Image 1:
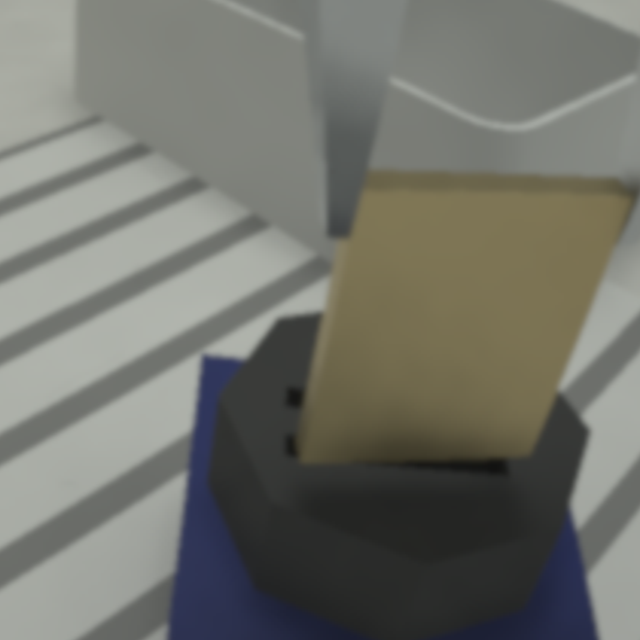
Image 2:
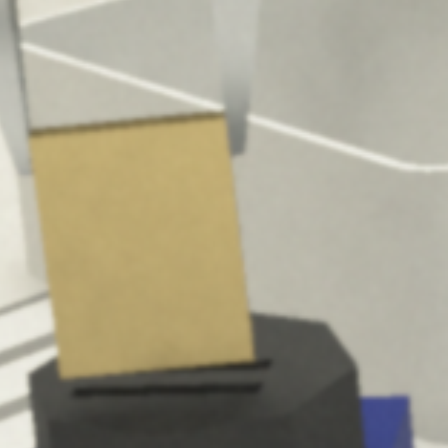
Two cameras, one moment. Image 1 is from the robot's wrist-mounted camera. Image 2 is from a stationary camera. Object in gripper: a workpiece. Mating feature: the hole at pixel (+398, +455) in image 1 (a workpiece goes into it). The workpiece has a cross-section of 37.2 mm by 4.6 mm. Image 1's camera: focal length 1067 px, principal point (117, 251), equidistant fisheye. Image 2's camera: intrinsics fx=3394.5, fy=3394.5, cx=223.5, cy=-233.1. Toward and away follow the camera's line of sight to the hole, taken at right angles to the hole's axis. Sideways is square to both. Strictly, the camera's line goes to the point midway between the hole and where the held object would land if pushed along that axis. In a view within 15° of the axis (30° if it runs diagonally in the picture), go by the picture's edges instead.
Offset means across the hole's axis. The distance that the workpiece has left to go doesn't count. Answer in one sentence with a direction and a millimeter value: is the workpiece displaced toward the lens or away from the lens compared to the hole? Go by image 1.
It is displaced 6 mm toward the lens.
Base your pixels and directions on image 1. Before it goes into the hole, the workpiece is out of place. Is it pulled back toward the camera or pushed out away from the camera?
Pulled back
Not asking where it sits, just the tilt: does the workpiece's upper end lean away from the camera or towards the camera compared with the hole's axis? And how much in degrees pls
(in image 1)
Towards, 4 deg
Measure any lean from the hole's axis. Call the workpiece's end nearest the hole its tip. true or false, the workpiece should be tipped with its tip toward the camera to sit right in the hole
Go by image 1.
true
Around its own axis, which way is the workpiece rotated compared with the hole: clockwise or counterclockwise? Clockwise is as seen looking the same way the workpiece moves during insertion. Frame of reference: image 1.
Counterclockwise
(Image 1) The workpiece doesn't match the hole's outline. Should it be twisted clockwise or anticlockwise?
clockwise
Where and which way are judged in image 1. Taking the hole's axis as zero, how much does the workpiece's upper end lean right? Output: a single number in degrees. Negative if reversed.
1
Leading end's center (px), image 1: (415, 450)
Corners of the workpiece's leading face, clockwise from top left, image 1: (295, 441), (521, 435), (529, 456), (299, 464)
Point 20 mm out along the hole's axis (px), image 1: (425, 362)
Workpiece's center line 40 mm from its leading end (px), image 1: (480, 245)
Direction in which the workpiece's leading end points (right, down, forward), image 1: [-0.03, 0.78, 0.62]
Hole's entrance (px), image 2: (165, 390)
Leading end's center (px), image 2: (157, 364)
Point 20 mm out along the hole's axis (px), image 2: (155, 292)
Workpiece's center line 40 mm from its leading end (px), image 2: (133, 171)
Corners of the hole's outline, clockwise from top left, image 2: (74, 387), (263, 382), (258, 392), (68, 397)
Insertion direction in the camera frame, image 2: [0.10, 0.98, 0.19]
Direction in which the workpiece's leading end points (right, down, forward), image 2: [0.11, 0.96, 0.27]
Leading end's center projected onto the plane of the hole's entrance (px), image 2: (161, 403)
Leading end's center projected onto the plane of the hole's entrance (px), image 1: (404, 485)
